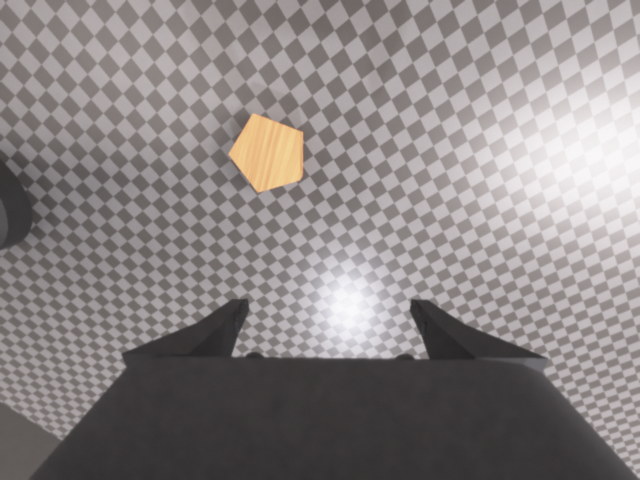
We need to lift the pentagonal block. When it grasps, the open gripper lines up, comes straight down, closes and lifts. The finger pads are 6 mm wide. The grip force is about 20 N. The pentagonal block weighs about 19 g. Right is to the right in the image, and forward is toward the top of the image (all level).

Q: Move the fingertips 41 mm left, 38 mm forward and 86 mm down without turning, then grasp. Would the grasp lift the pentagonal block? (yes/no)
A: yes

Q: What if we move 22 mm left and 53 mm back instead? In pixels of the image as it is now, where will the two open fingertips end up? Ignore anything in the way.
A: [217, 388] and [352, 391]

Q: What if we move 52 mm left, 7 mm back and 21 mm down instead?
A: [163, 289] and [295, 289]

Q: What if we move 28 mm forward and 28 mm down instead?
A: [259, 222] and [400, 221]

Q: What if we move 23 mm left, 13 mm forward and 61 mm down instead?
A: [239, 229] and [347, 228]
